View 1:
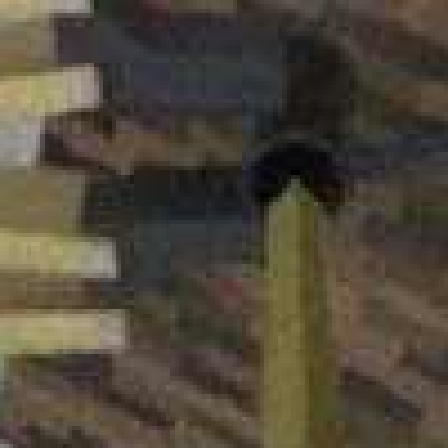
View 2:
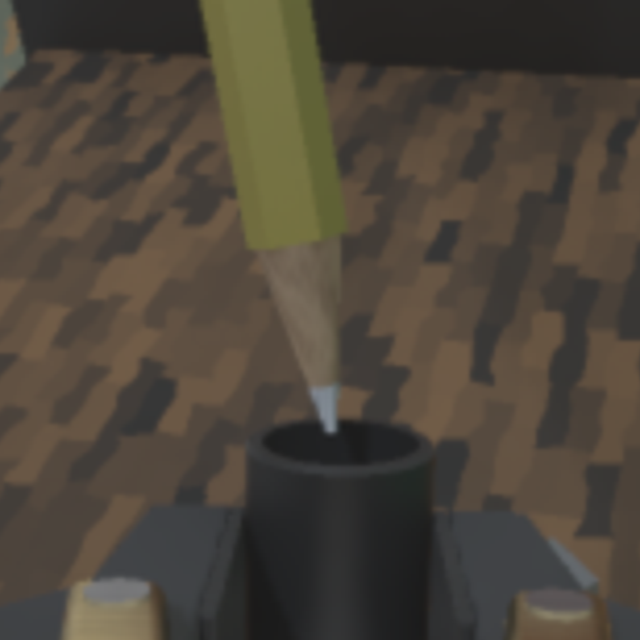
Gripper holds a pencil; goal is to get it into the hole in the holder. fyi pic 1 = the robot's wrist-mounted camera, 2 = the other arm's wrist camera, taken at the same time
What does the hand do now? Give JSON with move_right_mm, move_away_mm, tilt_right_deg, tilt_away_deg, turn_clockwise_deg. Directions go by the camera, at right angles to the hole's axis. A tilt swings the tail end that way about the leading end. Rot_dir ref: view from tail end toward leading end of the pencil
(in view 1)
{"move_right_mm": 0.0, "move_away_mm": 0.8, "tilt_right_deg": -1, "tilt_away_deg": 11, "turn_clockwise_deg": 0}

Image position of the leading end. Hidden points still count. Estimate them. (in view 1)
x=295, y=183

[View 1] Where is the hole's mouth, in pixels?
x=295, y=184

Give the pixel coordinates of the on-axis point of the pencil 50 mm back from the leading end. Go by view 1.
x=299, y=307

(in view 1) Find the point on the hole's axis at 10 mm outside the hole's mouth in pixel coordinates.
x=294, y=217

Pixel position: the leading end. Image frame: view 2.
x=331, y=431

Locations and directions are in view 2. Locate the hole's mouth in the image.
x=340, y=441

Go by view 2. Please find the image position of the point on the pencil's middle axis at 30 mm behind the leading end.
x=272, y=99

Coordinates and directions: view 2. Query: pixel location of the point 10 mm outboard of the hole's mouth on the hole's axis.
x=342, y=335

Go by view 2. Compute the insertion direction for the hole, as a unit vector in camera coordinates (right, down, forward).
[-0.02, 0.96, 0.27]

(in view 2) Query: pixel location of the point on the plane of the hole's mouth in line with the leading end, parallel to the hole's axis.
x=331, y=441

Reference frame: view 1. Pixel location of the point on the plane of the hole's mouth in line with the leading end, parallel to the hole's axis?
x=295, y=180

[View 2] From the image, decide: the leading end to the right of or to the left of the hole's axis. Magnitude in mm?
left, 1 mm

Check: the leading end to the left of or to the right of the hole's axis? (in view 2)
left
